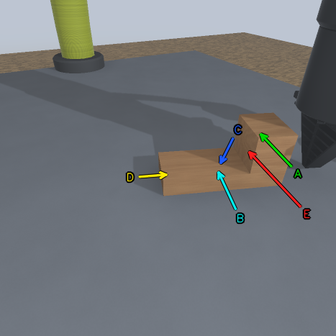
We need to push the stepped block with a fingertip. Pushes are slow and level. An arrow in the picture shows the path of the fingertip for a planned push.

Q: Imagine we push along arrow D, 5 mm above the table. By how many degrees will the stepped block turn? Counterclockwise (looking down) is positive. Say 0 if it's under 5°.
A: 0

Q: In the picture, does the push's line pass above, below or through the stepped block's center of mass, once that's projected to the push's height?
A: Through it

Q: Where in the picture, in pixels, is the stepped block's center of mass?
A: (235, 158)
